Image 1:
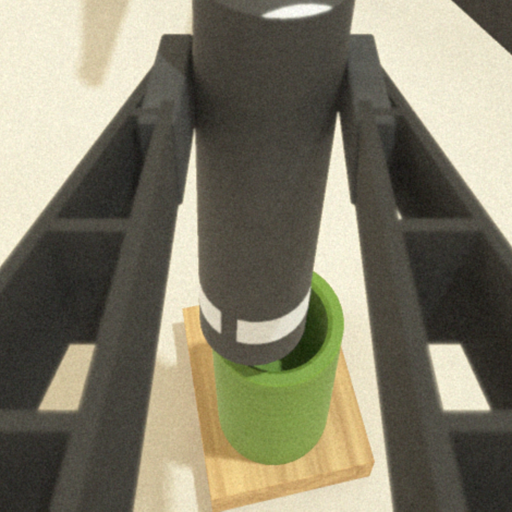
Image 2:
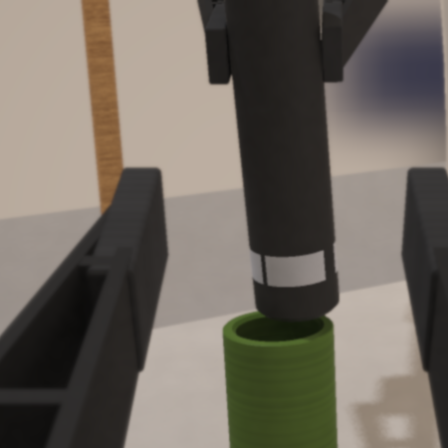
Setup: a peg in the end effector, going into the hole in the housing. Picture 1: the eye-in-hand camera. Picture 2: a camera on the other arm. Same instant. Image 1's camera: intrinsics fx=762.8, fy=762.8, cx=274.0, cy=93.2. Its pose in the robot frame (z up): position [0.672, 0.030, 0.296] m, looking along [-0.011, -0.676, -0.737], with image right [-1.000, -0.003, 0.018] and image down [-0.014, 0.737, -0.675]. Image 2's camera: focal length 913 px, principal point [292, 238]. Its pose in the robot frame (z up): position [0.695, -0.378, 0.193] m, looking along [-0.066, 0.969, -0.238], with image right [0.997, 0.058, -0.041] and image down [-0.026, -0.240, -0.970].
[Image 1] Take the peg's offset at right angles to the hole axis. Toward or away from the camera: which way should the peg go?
Away from the camera

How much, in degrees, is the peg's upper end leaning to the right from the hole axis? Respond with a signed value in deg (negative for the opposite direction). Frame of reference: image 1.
2

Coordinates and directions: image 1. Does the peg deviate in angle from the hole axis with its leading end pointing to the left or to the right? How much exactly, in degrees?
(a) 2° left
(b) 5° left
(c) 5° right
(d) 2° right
a

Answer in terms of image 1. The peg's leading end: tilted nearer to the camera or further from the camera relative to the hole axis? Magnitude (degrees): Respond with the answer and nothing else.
nearer, 4°

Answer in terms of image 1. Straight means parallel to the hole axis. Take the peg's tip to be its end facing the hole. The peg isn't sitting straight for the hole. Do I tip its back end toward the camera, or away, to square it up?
Toward
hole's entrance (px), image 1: [277, 319]
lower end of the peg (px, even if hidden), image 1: [252, 319]
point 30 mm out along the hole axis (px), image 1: [279, 267]
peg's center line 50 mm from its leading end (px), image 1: [259, 210]
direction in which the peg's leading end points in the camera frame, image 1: [-0.05, 0.73, 0.68]
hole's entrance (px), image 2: [278, 325]
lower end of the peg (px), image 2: [297, 307]
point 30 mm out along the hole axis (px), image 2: [274, 243]
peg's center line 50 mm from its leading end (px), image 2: [286, 170]
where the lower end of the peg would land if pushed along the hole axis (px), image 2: [298, 322]
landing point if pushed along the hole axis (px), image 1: [252, 328]

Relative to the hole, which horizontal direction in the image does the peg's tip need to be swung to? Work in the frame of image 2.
Left
